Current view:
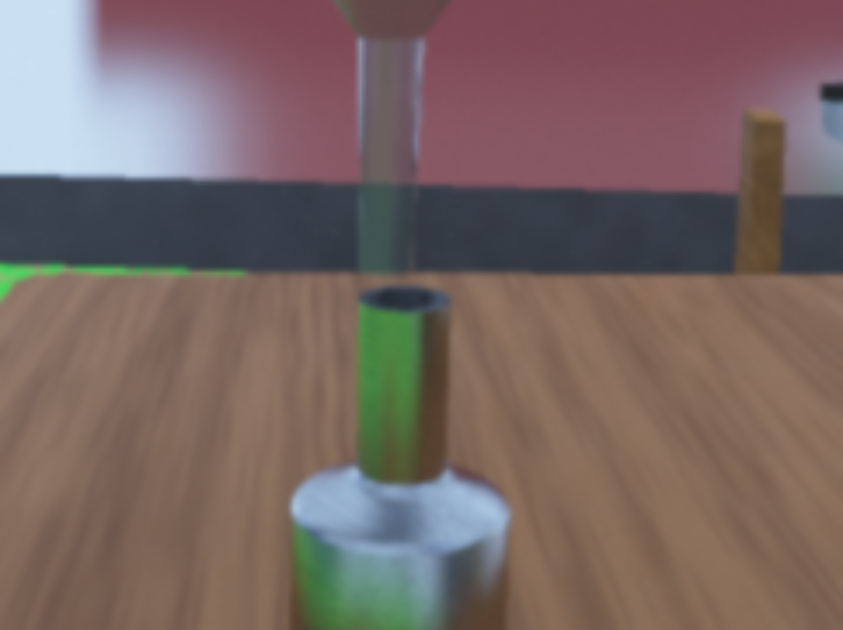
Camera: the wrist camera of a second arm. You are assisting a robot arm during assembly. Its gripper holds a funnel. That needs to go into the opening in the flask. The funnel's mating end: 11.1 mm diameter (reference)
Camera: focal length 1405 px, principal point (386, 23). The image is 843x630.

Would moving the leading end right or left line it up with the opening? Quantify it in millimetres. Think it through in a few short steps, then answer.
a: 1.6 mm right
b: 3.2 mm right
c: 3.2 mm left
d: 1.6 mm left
Leading end at (386, 270), opening at (404, 298)
Gap along the axis ≈ 3.0 mm
Pushed straight in, it lands at (386, 287)
Its miss has a component of 18.8 px left
Scale that way ≈ 5.8 px/mm
Offset = 18.8 / 5.8 = 3.2 mm
Answer: b
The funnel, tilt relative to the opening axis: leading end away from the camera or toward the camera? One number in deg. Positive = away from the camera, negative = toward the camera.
0
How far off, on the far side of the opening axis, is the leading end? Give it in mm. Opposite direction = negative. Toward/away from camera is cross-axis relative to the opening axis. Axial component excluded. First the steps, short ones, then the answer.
Leading end at (386, 270), opening at (404, 298)
Gap along the axis ≈ 3.0 mm
Pushed straight in, it lands at (386, 287)
Its miss has a component of 10.8 px away from the camera
Scale that way ≈ 1.7 px/mm
Offset = 10.8 / 1.7 = 6.4 mm
Answer: 6.4
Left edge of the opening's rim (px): (369, 297)
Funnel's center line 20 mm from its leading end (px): (388, 158)
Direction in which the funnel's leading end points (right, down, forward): [-0.02, 0.99, 0.10]
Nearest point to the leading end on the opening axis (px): (405, 281)
